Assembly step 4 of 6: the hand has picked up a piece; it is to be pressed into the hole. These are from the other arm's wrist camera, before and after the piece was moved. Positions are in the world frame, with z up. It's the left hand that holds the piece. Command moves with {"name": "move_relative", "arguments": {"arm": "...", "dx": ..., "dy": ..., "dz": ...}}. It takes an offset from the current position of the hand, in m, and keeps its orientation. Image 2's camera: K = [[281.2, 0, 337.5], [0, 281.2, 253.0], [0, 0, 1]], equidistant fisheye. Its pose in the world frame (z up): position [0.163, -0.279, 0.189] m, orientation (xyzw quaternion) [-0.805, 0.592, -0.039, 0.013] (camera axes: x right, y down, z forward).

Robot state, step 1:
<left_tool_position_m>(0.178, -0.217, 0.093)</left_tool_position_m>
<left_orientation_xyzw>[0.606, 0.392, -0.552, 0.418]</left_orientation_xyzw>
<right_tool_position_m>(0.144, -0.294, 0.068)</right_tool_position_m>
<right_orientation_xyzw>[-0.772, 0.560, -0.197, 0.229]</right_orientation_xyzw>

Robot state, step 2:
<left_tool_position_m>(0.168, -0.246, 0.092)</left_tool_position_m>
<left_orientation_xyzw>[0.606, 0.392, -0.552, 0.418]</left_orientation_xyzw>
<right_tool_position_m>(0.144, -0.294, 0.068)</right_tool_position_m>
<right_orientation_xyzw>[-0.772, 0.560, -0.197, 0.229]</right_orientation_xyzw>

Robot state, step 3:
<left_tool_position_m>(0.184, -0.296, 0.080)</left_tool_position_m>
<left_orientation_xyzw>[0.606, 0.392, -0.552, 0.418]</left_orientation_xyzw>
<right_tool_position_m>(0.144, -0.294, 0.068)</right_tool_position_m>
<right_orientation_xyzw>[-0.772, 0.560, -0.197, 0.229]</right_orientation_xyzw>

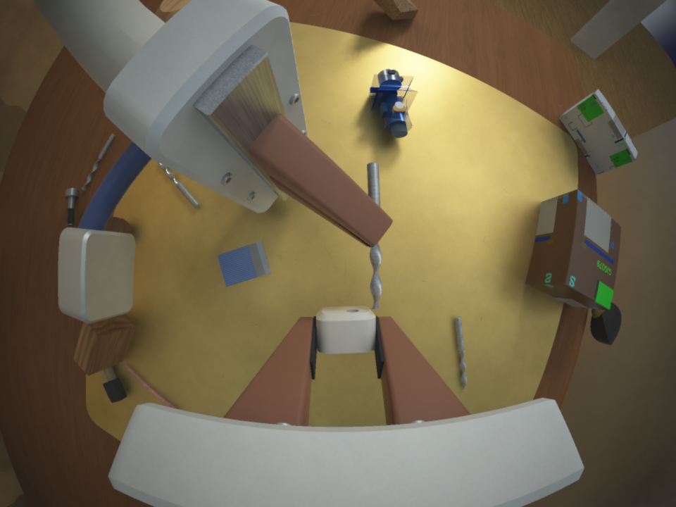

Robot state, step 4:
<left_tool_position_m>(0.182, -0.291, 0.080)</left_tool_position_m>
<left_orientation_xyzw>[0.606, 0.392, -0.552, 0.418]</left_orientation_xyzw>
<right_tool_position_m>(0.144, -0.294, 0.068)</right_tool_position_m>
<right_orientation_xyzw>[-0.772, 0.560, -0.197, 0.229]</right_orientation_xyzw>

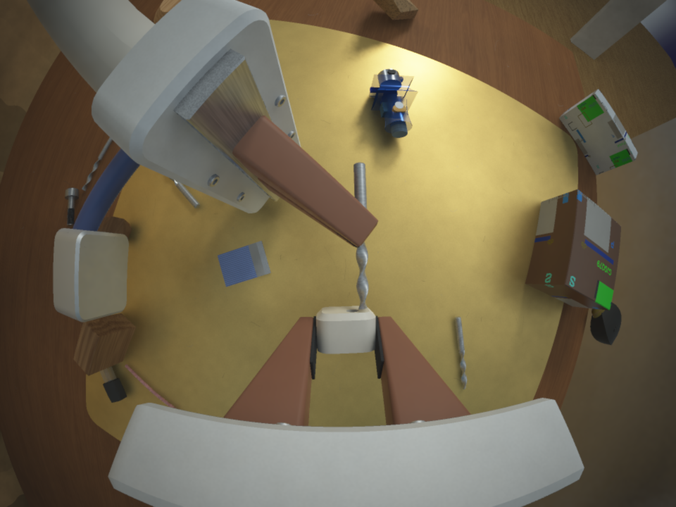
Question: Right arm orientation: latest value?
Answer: [-0.772, 0.560, -0.197, 0.229]
